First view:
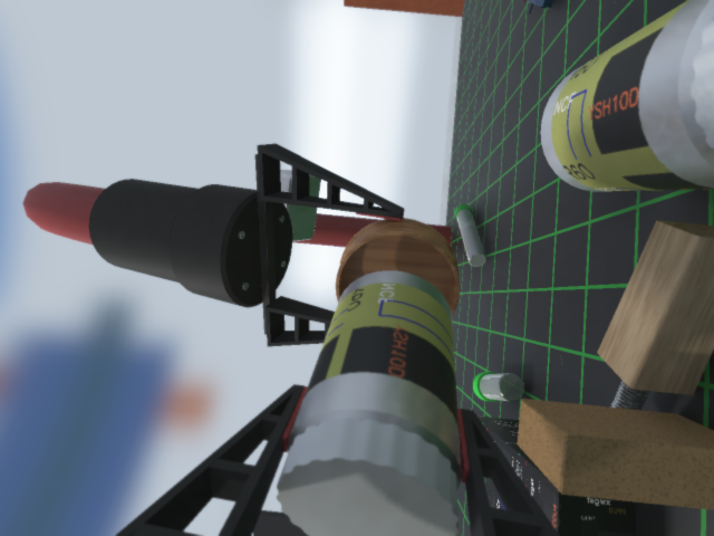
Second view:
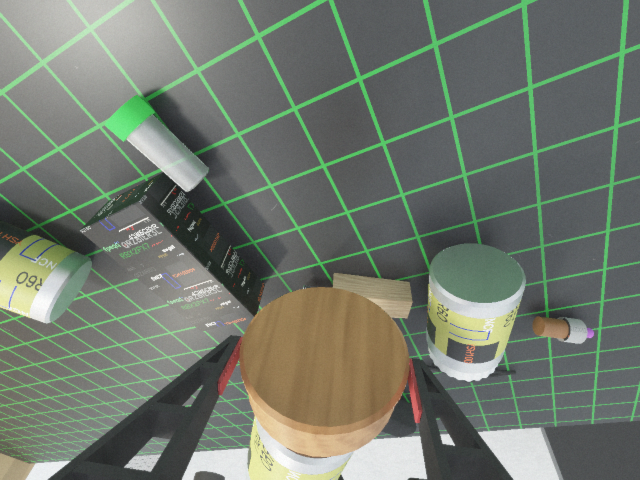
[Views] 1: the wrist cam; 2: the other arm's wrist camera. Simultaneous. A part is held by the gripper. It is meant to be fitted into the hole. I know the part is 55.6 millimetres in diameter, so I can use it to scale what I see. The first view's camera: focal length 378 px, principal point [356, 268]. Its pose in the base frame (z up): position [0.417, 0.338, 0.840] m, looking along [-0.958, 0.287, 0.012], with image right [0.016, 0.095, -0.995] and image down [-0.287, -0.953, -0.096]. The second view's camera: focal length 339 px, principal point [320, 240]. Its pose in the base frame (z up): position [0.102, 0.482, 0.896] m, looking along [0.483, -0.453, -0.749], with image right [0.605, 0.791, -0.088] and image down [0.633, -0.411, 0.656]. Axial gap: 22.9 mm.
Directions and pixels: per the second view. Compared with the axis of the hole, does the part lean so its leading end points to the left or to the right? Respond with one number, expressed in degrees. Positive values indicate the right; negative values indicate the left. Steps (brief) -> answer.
Leading end at [314, 401]
50 mm back along its center line: [297, 446]
If it were straight, that would be at [311, 445]
The difference has a component of 14.1 px to the left
At about 1.7 px/mm, that's 14.1 / 1.7 = 8.3 mm
Its back end leans asin(8.3 / 50) = 10° that way, so its leading end points to the right
Answer: 10

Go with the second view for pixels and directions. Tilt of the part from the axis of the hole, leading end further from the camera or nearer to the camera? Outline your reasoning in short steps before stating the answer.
Leading end at [314, 401]
50 mm back along its center line: [297, 446]
If it were straight, that would be at [311, 445]
The difference has a component of 2.7 px nearer to the camera
At about 1.85 px/mm, that's 2.7 / 1.85 = 1.5 mm
Its back end leans asin(1.5 / 50) = 2° that way, so its leading end points further from the camera
Answer: further

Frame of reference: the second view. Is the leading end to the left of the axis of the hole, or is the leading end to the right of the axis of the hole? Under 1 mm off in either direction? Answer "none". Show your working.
Leading end at [314, 401], hole at [322, 375]
Gap along the axis ≈ 22.9 mm
Pushed straight in, it lands at [315, 375]
Its miss has a component of 6.7 px to the left
Scale that way ≈ 2.17 px/mm
Offset = 6.7 / 2.17 = 3.1 mm
Answer: left
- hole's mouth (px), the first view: [396, 291]
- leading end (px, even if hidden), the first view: [393, 316]
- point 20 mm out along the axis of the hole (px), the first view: [394, 308]
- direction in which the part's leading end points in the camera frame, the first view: [0.17, -0.51, 0.84]
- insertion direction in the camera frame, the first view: [0.13, -0.37, 0.92]
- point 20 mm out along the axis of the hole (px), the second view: [320, 398]
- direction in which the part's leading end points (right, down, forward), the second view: [0.21, -0.80, -0.57]
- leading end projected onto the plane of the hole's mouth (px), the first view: [395, 296]
